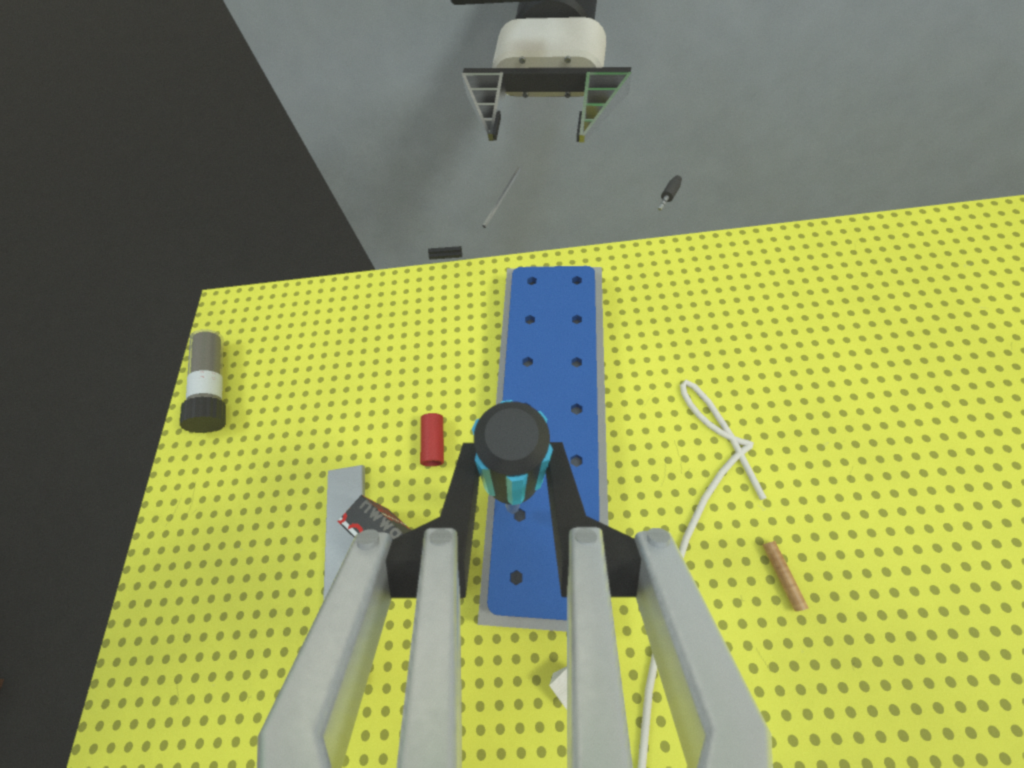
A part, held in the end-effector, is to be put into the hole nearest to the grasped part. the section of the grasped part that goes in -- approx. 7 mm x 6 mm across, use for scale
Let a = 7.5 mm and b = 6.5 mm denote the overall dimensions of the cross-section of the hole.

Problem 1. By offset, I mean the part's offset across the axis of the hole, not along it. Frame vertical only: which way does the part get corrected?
Toward the bottom
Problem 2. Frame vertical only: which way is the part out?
Toward the top
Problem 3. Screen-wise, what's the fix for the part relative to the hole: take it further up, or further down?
Take it further down on the screen.
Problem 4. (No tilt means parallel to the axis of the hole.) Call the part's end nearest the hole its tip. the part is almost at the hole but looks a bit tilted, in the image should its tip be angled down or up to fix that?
its tip should be angled down.
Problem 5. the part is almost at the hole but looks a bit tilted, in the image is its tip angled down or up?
its tip is angled up.
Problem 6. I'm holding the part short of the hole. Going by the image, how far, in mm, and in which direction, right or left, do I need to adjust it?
2.2 mm, right
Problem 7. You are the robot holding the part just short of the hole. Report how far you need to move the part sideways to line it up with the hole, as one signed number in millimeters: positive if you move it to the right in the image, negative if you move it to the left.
+2.2 mm
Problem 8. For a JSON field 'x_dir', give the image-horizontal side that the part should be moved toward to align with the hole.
right
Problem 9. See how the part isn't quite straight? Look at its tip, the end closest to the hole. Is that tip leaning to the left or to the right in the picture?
Left
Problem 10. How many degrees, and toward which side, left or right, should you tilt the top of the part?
6 degrees, left
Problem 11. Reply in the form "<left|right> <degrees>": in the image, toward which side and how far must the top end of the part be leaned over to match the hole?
left 6
